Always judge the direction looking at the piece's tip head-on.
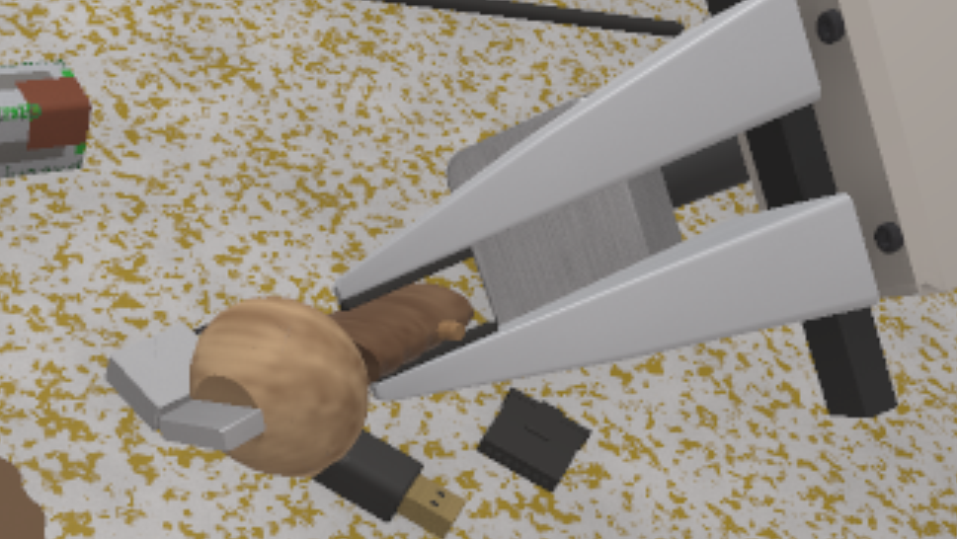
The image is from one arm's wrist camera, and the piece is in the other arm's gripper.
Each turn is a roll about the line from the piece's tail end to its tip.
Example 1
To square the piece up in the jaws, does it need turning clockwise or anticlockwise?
Anticlockwise
